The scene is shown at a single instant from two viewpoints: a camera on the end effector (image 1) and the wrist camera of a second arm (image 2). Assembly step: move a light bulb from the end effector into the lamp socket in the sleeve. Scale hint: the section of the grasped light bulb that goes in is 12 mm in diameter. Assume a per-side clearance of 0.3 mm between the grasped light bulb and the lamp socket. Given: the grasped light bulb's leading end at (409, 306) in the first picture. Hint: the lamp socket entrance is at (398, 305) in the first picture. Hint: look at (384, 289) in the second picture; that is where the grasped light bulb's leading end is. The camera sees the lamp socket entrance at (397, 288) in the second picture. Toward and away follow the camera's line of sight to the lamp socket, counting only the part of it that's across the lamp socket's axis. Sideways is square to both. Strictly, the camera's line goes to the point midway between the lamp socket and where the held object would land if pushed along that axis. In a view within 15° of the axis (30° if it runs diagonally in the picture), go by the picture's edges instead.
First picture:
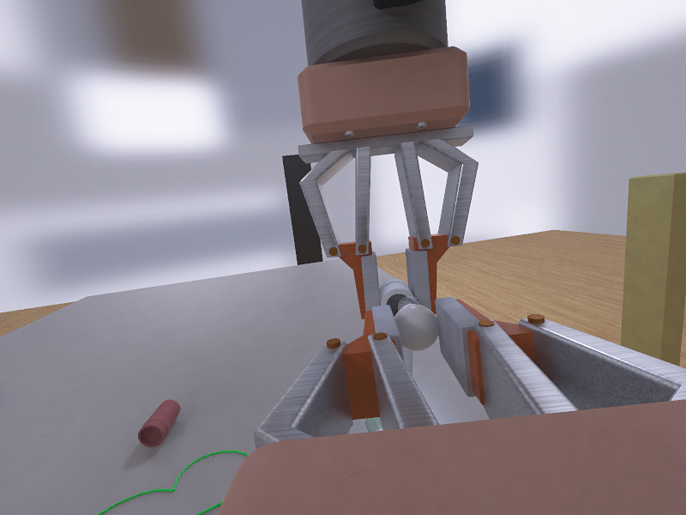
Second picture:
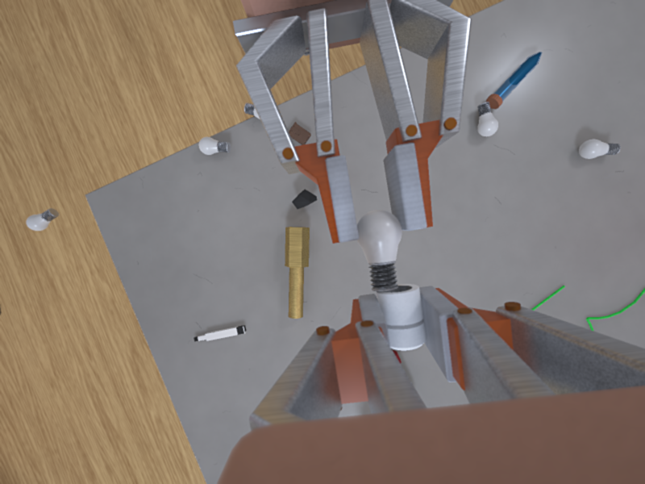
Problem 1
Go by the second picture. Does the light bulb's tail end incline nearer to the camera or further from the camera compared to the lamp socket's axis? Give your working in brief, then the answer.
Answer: If it were straight, the light bulb would be seen about 77° from end-on
It's seen about 81° from end-on
Its tail end leans 81 - 77 = 4° further from the camera, so its leading end points nearer to the camera
=> further
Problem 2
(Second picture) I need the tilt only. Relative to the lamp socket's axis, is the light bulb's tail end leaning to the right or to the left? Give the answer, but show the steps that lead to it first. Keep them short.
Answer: Leading end at (384, 289)
30 mm back along its center line: (377, 220)
If it were straight, that would be at (374, 220)
The difference has a component of 2.4 px to the right
At about 2.35 px/mm, that's 2.4 / 2.35 = 1.0 mm
Its tail end leans asin(1.0 / 30) = 2° that way, so its leading end points to the left
=> right
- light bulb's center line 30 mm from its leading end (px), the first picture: (417, 332)
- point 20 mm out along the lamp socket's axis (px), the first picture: (403, 319)
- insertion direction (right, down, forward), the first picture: [0.06, -0.17, 0.98]
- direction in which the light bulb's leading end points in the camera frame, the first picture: [0.09, -0.22, 0.97]
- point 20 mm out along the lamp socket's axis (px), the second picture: (390, 243)
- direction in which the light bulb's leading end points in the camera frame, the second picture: [0.11, 0.99, -0.02]
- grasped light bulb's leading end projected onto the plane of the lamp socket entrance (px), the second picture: (384, 290)
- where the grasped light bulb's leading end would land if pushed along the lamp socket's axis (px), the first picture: (408, 305)
